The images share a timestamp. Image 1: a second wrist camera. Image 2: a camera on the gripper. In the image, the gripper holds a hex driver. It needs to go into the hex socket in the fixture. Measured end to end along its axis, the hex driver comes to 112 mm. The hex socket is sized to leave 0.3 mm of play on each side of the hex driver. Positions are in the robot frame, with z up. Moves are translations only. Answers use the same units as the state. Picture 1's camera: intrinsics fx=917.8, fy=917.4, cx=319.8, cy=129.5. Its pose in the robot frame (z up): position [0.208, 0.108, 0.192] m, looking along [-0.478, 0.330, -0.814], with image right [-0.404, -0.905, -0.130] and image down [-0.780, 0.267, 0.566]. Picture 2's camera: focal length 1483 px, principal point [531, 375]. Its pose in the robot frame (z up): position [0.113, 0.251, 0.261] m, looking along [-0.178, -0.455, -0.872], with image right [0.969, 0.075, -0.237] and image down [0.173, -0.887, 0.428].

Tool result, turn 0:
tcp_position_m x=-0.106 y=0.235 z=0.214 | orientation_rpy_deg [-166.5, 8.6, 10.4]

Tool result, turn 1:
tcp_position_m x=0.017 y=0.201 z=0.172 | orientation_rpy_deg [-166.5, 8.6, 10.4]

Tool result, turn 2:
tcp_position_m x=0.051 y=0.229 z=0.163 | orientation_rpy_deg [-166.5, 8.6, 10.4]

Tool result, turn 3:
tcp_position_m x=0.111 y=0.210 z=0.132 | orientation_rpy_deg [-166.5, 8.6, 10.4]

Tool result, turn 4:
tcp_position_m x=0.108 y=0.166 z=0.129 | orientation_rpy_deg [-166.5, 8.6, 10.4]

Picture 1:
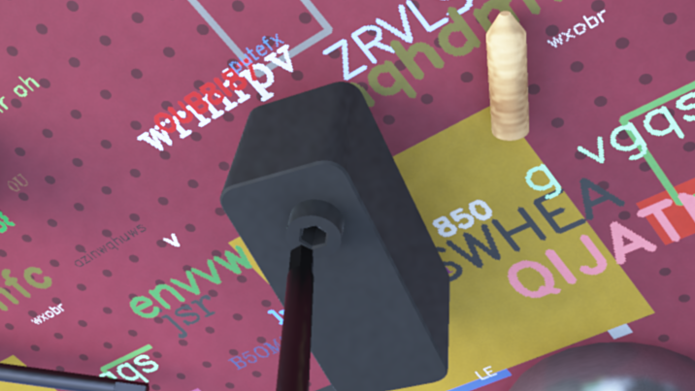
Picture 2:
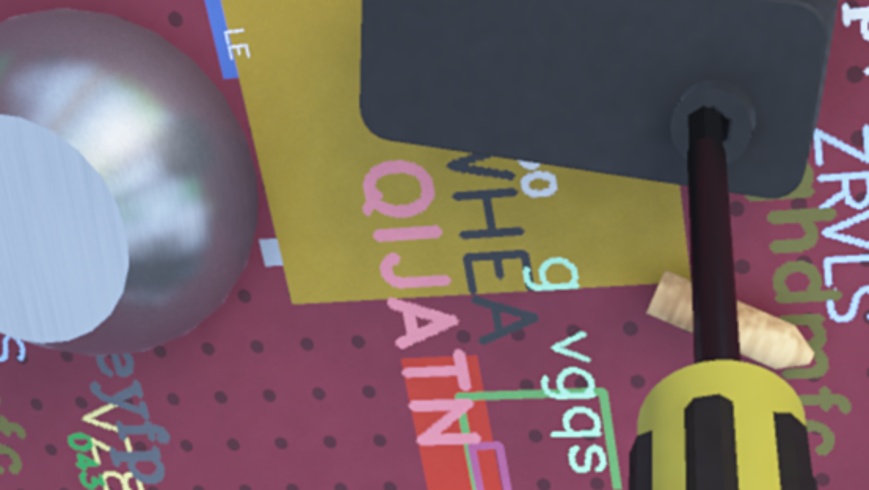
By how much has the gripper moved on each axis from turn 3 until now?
x=-0.003 y=-0.044 z=-0.003
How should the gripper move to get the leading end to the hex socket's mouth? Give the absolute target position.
x=0.109 y=0.164 z=0.125
